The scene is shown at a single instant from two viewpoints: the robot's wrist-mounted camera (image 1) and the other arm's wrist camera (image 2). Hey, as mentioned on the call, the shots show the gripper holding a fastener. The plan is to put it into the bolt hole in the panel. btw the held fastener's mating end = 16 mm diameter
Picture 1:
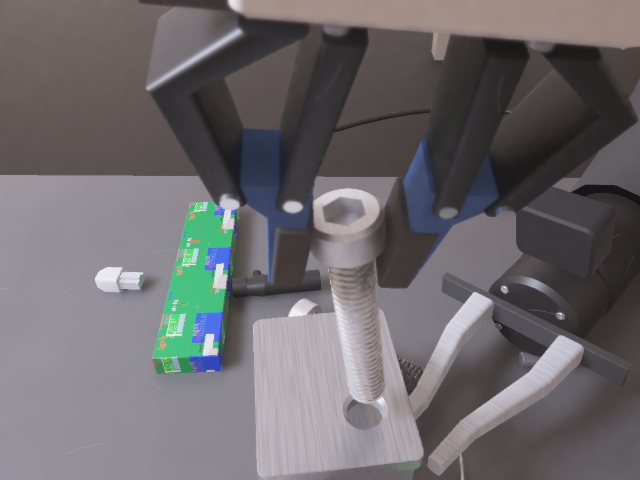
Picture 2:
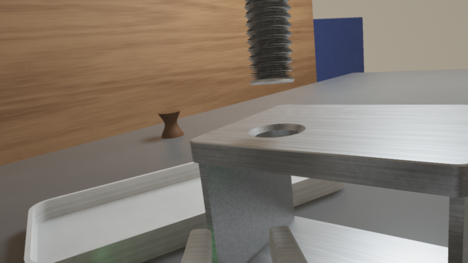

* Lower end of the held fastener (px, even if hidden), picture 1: (367, 387)
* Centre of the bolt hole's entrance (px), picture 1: (365, 409)
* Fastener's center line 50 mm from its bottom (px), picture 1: (357, 314)
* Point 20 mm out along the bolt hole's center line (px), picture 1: (367, 382)
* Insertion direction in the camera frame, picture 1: [0.02, 0.78, 0.63]
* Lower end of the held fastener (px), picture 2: (272, 83)
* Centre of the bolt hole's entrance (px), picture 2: (276, 130)
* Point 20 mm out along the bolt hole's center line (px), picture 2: (271, 74)
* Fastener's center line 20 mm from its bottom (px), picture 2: (268, 24)
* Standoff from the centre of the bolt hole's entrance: 16.8 mm
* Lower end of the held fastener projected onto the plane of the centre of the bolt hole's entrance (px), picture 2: (276, 130)
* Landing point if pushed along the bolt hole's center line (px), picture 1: (365, 409)

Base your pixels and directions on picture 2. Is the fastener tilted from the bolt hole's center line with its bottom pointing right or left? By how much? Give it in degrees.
Left, 1.5°

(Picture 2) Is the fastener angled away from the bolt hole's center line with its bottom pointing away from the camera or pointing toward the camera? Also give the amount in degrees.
Toward, 7.4°

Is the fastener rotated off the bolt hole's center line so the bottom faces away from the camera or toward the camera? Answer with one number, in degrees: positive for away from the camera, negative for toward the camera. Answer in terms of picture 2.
-7.4

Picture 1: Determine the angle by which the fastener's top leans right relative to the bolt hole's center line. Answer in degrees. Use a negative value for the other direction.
-6.3

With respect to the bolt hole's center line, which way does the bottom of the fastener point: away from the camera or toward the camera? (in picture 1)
Away

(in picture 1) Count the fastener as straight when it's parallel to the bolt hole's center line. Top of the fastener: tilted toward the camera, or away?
Toward

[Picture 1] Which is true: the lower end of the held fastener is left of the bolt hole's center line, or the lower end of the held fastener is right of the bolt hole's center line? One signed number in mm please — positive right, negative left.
+0.2
